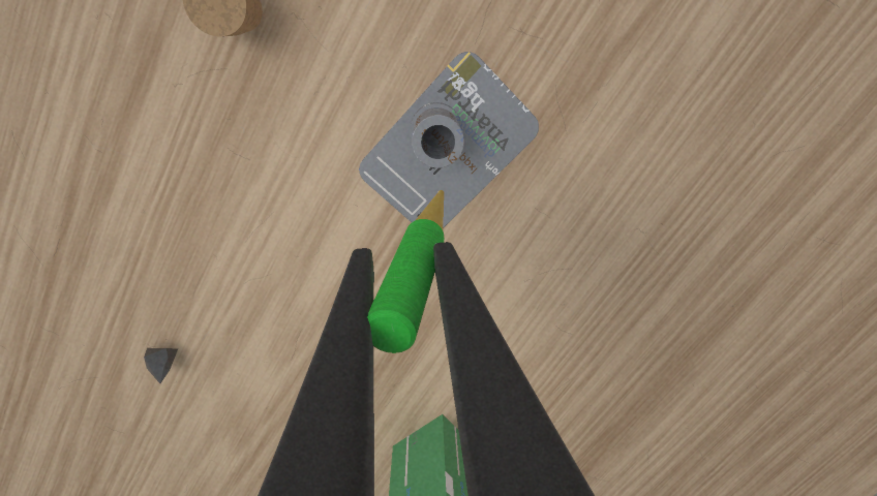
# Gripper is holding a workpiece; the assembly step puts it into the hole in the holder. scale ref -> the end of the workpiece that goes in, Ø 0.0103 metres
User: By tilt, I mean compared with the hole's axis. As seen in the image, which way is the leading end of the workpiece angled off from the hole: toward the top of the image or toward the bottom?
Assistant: top
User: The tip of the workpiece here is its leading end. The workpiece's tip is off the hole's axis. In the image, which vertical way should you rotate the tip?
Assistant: Down
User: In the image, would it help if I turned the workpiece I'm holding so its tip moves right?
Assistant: No
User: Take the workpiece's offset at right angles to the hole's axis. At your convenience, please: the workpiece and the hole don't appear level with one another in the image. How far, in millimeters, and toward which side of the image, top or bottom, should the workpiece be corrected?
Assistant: Toward the top, 5 mm
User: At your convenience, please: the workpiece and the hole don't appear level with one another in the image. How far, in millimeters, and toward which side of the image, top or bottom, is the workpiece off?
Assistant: Toward the bottom, 5 mm
